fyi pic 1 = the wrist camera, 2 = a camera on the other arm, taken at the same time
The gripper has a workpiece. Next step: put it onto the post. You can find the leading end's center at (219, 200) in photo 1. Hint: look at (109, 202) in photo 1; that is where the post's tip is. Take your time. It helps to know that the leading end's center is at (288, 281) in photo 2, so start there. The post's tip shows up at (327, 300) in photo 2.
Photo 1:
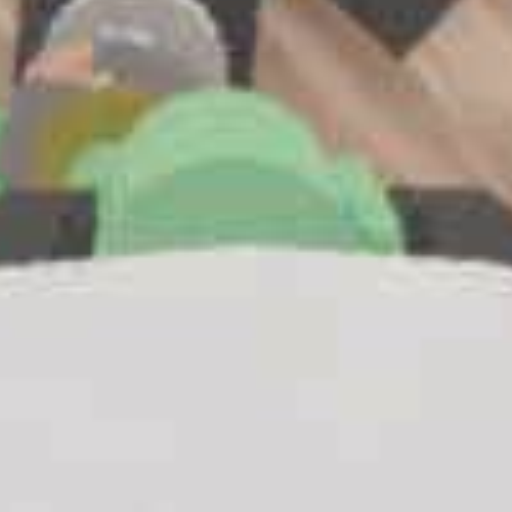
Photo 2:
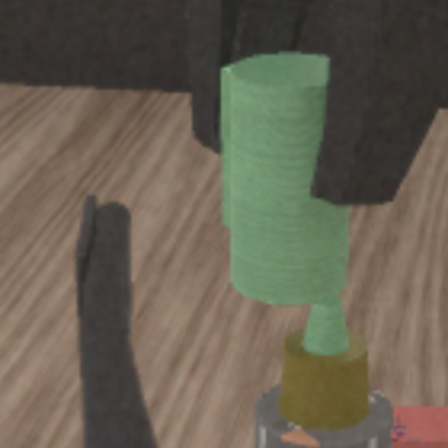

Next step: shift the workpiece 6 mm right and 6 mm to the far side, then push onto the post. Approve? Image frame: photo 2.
No. That move goes the wrong way. Move the workpiece 6 mm right and 6 mm to the near side. Then push it straight on.
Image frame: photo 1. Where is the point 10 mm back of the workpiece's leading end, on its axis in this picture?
(222, 225)
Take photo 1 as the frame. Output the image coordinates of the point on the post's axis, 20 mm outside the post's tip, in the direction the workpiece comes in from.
(99, 255)
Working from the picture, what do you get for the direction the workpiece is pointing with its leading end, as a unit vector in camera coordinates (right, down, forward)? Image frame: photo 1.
[-0.05, -0.11, 0.99]
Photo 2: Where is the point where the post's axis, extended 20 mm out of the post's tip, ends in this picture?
(330, 175)
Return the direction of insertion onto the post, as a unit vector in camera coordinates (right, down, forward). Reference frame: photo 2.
[0.01, 0.92, 0.40]
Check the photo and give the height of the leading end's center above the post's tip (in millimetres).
0 mm
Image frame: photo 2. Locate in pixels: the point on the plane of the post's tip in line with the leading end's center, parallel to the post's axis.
(288, 281)
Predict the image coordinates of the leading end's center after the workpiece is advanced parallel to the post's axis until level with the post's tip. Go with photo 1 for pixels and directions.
(219, 200)
